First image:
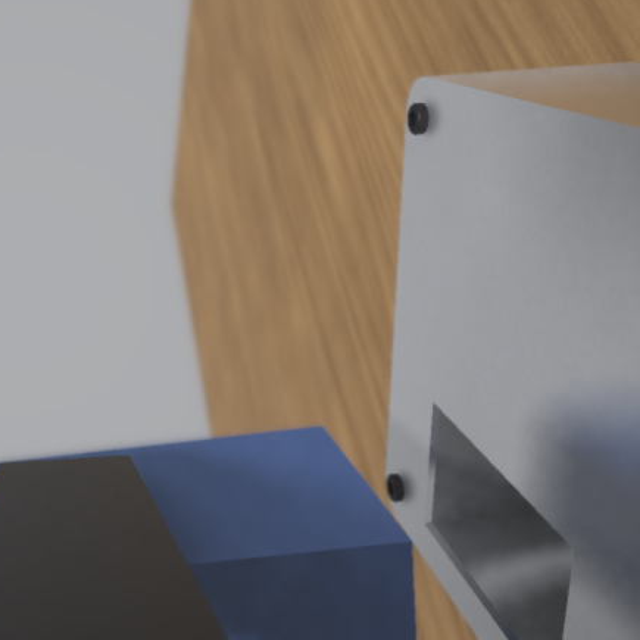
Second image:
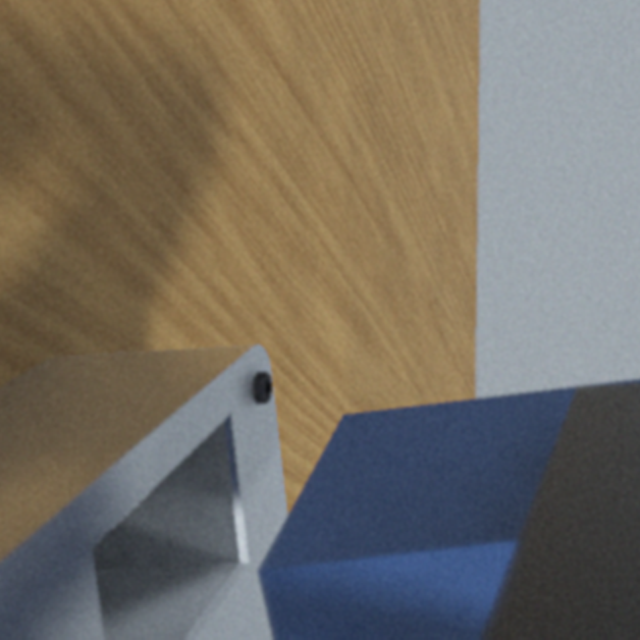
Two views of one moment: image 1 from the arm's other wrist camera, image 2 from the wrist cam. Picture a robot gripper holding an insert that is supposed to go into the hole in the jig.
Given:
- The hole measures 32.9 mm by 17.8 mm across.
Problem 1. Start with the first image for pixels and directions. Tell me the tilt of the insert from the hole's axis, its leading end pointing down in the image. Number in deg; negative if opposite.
-2.8

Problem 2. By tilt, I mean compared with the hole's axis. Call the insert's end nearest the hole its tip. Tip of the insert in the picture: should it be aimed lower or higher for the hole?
lower

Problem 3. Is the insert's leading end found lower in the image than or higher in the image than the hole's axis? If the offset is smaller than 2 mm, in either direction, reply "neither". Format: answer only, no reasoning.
neither

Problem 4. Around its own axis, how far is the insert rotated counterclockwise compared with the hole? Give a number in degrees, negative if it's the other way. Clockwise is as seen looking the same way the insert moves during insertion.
5.3

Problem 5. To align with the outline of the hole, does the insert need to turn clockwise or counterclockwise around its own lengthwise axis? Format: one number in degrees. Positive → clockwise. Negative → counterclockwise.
5.3

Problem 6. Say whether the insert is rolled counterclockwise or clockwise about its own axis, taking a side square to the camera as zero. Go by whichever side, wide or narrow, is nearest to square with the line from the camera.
clockwise

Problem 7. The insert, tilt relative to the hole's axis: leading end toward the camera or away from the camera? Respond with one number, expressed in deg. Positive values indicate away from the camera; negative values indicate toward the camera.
-2.2

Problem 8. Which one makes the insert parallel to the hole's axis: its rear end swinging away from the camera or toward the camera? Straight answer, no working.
toward

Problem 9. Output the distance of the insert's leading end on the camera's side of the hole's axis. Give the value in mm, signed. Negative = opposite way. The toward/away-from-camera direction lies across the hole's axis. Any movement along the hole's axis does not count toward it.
0
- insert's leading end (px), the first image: (364, 538)
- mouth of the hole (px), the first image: (486, 534)
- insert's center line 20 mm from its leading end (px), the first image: (200, 555)
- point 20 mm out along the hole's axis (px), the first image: (320, 543)
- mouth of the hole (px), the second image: (182, 557)
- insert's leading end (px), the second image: (321, 554)
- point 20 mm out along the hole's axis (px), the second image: (371, 547)
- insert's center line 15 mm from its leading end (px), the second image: (462, 537)
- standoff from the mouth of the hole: 15 mm
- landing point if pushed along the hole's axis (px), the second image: (182, 561)
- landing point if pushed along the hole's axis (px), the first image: (487, 531)

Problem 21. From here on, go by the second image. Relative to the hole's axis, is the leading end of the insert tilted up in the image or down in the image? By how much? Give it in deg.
down, 3.3 degrees
